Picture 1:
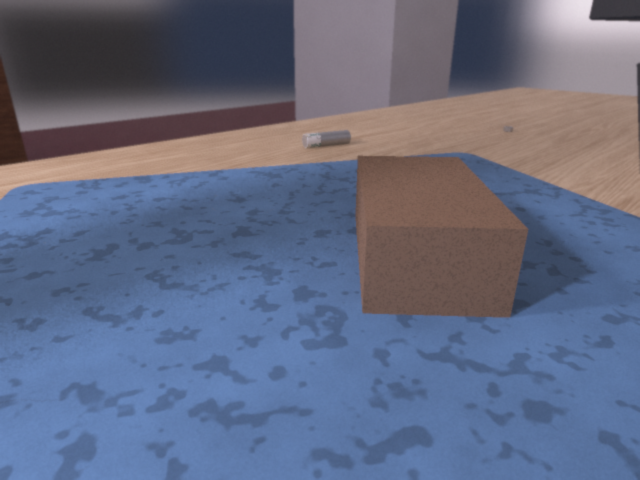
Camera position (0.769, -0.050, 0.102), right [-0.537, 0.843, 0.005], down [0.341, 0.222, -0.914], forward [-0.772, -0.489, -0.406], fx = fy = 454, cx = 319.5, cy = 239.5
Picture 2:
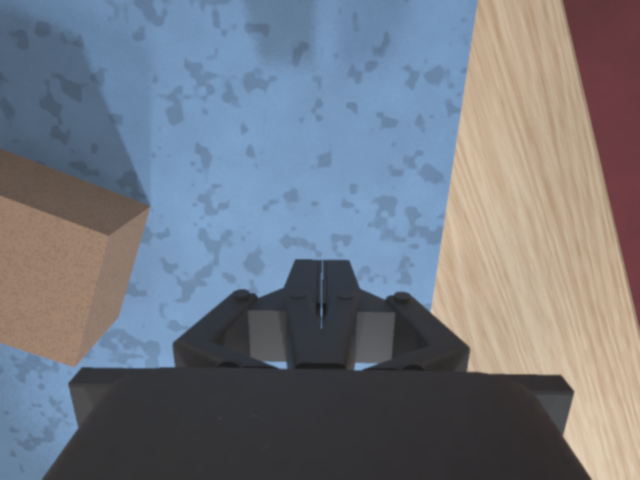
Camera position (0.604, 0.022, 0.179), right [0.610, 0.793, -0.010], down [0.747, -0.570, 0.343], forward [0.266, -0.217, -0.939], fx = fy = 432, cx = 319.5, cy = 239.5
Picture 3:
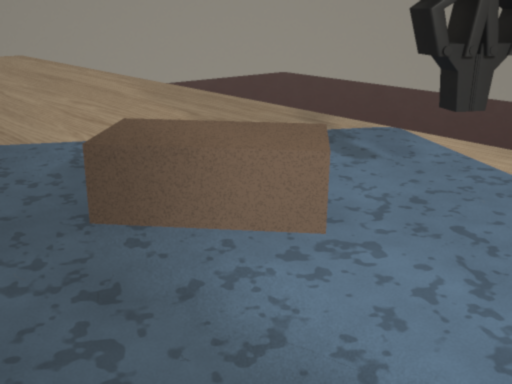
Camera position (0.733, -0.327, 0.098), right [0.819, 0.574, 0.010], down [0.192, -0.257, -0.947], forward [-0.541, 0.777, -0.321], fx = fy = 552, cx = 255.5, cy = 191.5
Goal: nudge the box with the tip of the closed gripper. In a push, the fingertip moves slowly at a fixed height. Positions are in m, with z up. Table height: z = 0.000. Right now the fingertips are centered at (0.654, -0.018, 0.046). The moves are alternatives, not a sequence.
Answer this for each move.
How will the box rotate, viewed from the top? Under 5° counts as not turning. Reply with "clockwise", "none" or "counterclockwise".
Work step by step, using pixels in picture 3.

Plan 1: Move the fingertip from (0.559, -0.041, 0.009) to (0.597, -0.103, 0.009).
Center of mass: (215, 170)
Path: (290, 155) to (287, 192)
Looking along the push, its line passes 0.037 m left of the center of mass.
Pushing on the left turns it clockwise.
Answer: clockwise

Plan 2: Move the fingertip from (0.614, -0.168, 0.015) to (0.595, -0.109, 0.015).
Center of mass: (215, 170)
Path: (237, 230) to (280, 184)
Looking along the push, its line passes 0.033 m right of the center of mass.
Pushing on the right turns it counterclockwise.
Answer: counterclockwise
